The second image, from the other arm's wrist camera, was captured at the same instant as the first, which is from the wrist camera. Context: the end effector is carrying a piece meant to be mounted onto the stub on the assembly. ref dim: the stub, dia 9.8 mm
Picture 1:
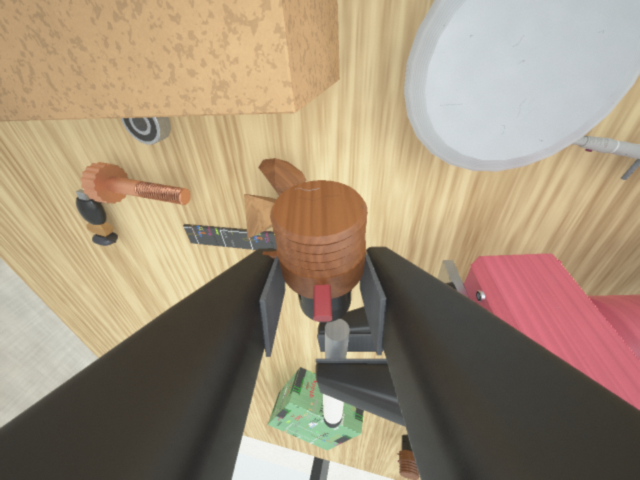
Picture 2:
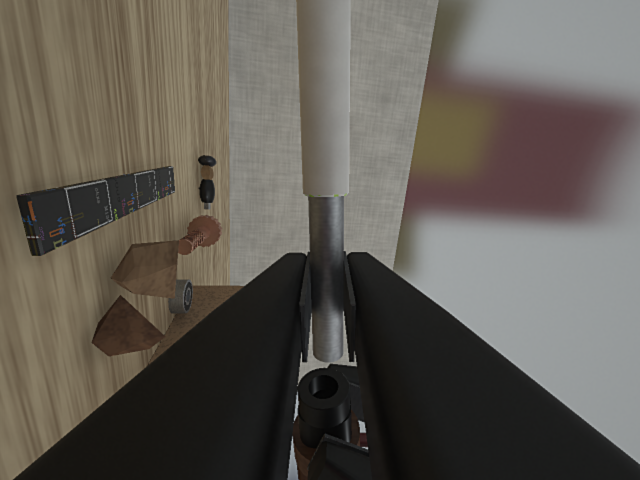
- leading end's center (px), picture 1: [325, 299]
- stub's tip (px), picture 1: [337, 329]
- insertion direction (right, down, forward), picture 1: [0.02, 0.73, 0.68]
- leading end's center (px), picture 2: [323, 386]
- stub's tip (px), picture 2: [328, 351]
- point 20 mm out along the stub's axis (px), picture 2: [328, 402]
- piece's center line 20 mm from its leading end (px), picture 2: [326, 428]
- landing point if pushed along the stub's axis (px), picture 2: [322, 342]
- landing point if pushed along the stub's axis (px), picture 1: [325, 324]
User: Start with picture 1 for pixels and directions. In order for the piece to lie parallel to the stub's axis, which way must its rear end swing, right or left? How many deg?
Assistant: right, 2°
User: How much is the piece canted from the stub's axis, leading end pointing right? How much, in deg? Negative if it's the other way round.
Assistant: 2
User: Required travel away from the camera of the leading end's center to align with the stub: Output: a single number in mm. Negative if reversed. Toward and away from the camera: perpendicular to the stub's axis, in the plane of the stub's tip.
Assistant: -2
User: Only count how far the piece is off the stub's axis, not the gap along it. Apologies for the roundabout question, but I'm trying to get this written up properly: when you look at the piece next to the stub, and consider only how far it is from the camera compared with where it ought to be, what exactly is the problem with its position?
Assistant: It's too far from the camera
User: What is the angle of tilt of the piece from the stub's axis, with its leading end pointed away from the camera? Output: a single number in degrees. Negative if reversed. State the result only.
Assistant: 2
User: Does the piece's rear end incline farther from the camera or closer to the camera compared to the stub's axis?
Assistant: closer
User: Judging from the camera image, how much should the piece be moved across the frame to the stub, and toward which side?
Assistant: 5 mm toward the right
